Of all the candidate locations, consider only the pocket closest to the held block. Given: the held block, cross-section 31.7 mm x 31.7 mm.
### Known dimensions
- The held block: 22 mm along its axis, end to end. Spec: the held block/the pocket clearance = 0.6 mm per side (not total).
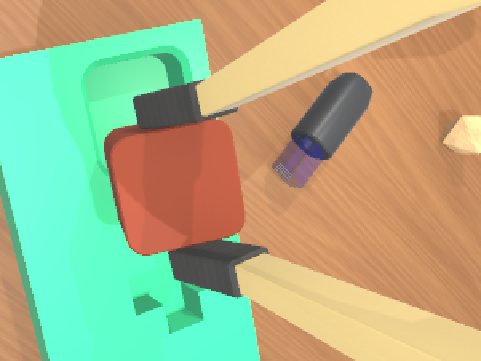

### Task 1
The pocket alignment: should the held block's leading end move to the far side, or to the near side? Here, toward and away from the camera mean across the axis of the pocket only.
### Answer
near side
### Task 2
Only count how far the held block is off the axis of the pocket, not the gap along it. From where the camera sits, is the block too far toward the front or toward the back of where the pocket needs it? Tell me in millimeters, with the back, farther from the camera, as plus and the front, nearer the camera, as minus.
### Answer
+3.3 mm
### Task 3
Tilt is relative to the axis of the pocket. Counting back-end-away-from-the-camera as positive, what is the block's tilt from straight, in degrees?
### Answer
-16 degrees
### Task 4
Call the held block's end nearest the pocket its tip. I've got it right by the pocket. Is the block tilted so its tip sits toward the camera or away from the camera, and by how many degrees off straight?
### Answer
Tip away from the camera, 16°
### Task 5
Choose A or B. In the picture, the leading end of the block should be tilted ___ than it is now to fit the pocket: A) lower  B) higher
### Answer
A
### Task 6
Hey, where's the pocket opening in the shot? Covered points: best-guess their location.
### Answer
(144, 112)
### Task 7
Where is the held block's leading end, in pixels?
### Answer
(163, 172)
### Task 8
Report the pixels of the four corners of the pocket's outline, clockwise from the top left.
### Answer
(83, 69), (181, 48), (200, 151), (107, 177)
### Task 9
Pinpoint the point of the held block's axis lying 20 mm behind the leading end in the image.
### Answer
(178, 187)
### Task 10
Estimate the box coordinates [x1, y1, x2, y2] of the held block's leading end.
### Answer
[102, 110, 223, 233]
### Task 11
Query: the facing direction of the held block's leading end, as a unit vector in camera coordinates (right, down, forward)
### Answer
[-0.07, -0.18, 0.98]
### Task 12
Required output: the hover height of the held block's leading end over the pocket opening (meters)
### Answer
0.0104 m
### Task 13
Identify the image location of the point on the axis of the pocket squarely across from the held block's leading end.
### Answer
(160, 112)
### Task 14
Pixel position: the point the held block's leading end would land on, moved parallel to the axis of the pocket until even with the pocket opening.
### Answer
(148, 169)
